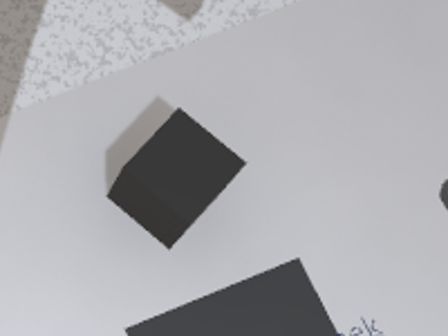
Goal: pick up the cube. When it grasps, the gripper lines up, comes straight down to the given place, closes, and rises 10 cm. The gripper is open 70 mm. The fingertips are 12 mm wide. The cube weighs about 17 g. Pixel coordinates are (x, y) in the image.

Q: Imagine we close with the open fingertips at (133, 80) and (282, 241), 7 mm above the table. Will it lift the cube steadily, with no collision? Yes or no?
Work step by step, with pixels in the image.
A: Way in: clear.
The fingers overlap it by 19 mm from their tips.
Width at the pads: 26 mm
Once gripped, the pads press on it head-on.
Weight: about 17 g
Center of mass: (174, 180), 13 mm horizontally from the middle of where it's gripped
The pads can hold that.
Answer: Yes
